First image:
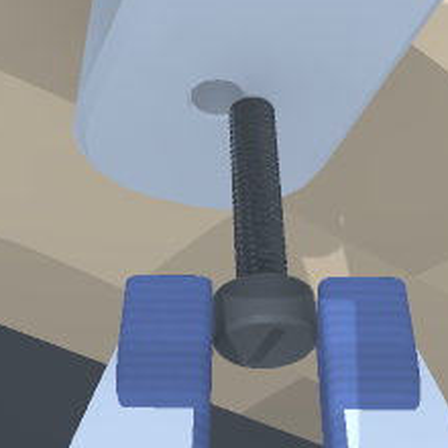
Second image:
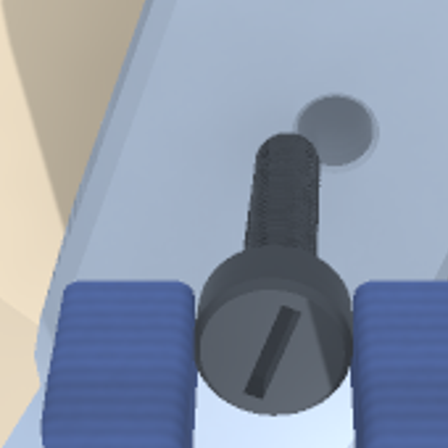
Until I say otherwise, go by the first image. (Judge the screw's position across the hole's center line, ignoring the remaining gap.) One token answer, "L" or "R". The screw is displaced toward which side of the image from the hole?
R
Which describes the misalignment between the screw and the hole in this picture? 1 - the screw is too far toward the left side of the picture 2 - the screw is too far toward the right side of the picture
2
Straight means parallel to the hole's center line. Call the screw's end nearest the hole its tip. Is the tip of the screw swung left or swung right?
It's swung left.
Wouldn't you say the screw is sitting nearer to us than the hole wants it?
Yes
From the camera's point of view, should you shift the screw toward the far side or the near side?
The far side
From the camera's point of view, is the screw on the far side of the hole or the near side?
The near side
